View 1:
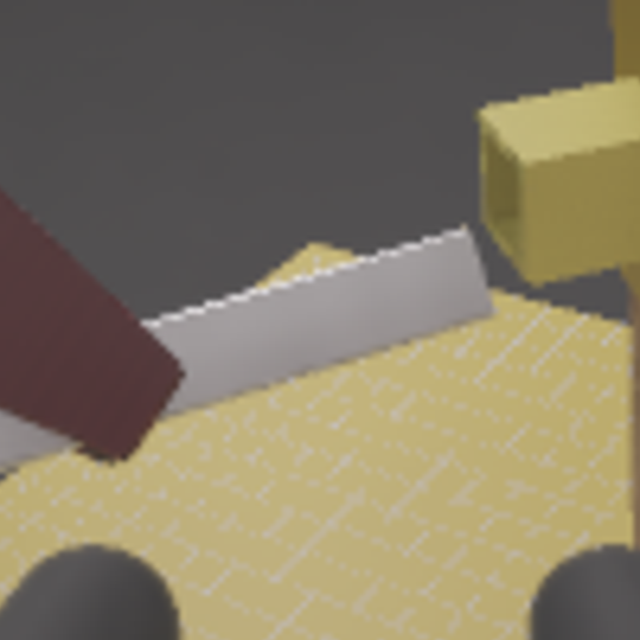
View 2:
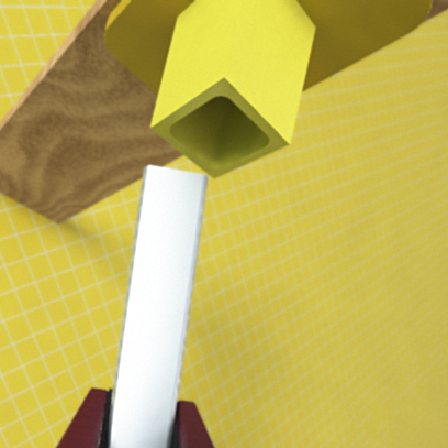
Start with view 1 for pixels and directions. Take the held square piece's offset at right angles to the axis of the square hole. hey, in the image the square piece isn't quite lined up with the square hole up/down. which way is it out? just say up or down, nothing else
down
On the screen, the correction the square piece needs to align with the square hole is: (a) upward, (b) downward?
(a) upward
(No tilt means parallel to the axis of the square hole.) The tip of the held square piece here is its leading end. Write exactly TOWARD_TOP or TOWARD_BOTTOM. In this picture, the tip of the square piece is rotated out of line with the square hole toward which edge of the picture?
TOWARD_TOP
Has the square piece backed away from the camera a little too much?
Yes
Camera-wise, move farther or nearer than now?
Nearer
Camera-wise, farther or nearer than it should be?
Farther
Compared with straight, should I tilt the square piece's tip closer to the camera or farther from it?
Closer to the camera.
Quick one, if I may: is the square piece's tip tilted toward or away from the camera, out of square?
Away
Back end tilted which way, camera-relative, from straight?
Toward the camera.
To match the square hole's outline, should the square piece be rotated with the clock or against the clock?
with
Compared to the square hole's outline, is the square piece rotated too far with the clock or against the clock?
against
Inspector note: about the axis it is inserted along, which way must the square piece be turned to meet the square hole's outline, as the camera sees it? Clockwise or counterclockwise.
clockwise
